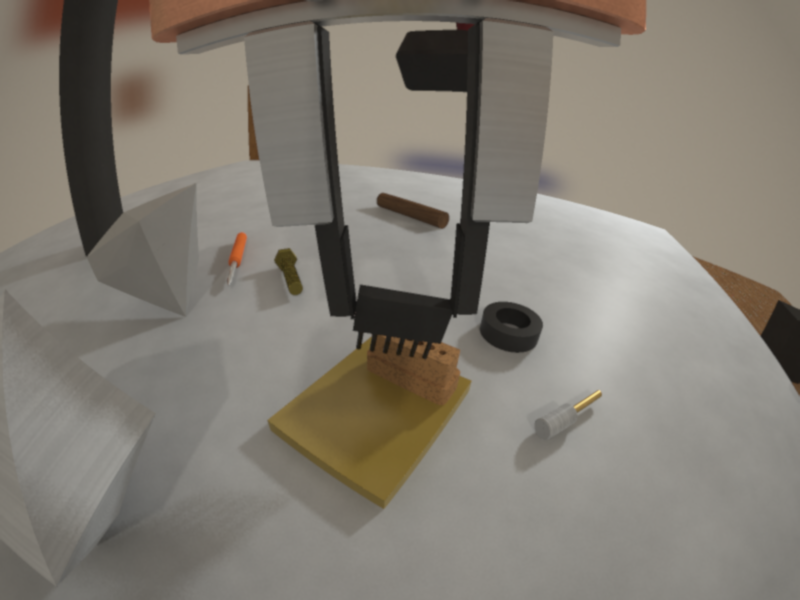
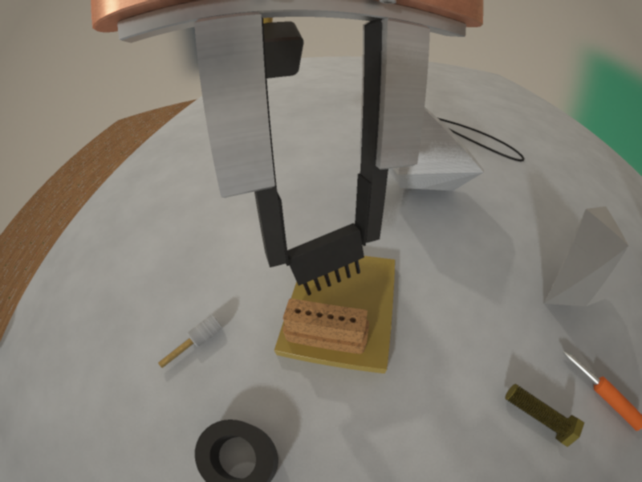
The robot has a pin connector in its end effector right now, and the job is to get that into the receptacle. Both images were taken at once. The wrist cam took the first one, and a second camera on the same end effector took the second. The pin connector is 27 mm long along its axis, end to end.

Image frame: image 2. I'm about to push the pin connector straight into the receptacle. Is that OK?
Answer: Not yet. Tilt the pin connector's top 10° to the right and 4° nearer to the camera, pivoting on its lower end. Roll it 33° clockwise, as seen from its top. Move the pin connector 4.8 mm to the left and 15.1 mm nearer to the camera. Then guide it straight in.
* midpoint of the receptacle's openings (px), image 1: (415, 340)
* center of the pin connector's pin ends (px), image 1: (391, 352)
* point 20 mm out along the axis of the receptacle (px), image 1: (419, 299)
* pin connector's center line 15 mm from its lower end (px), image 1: (399, 324)
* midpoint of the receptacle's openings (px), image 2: (325, 315)
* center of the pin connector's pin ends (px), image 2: (334, 283)
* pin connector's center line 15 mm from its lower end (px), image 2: (327, 261)
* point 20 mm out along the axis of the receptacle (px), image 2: (323, 290)
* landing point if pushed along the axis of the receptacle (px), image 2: (334, 287)
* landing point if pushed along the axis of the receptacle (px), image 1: (391, 359)
